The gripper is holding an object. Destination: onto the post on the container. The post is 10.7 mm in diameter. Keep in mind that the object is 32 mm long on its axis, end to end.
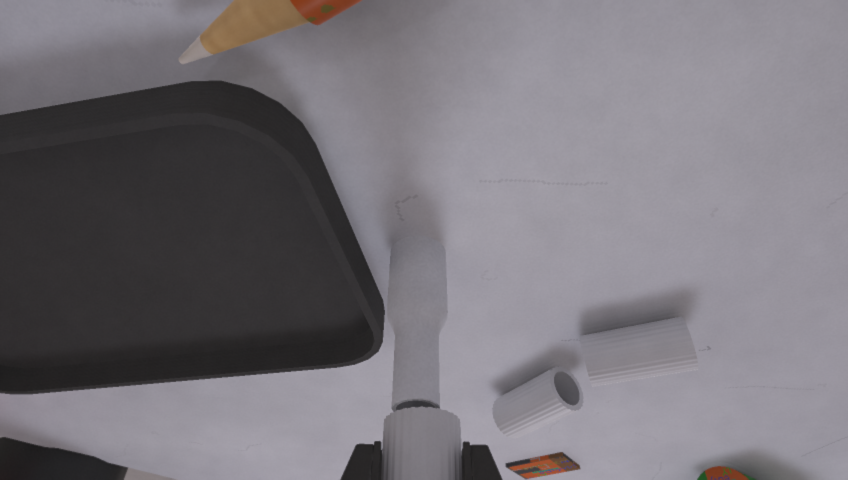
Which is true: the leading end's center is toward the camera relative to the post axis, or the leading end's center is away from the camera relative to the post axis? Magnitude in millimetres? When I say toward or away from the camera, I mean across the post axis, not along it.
Away, 1 mm
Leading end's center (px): [422, 422]
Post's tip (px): [415, 409]
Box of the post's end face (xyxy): [391, 398, 439, 418]
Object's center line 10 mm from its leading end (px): [421, 470]
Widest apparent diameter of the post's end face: 48 px
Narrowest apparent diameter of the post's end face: 20 px
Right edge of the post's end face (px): [439, 409]
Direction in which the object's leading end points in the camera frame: [0.00, -0.75, 0.66]
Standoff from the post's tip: 3 mm
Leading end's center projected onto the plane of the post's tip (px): [422, 411]
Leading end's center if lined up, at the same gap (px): [415, 420]
